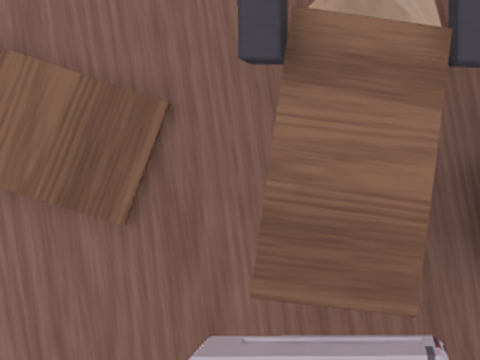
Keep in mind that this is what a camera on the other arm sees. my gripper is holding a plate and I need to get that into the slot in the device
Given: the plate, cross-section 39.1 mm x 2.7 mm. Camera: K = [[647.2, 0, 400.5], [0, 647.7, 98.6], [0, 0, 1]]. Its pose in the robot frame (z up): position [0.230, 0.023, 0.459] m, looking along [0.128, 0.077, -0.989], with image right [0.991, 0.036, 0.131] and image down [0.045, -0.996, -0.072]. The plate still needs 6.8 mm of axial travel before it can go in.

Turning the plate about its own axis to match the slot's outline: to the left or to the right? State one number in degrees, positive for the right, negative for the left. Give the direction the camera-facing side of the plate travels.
-2.1
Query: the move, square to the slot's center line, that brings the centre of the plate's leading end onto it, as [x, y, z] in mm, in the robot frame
[-0.2, 0.0, 3.6]
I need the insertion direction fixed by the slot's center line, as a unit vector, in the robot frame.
[0.03, -1.00, 0.01]
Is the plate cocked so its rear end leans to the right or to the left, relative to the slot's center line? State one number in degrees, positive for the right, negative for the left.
7.0
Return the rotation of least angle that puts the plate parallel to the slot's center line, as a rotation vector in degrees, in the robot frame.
[-1, 0, 7]
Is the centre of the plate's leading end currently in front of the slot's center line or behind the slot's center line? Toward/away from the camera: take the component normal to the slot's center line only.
Behind
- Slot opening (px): [332, 340]
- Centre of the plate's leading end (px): [333, 306]
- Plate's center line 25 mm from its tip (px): [348, 199]
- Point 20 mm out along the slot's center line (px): [334, 251]
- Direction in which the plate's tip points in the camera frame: [-0.13, 0.99, -0.09]
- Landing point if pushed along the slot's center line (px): [333, 336]
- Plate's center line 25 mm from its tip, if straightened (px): [335, 199]
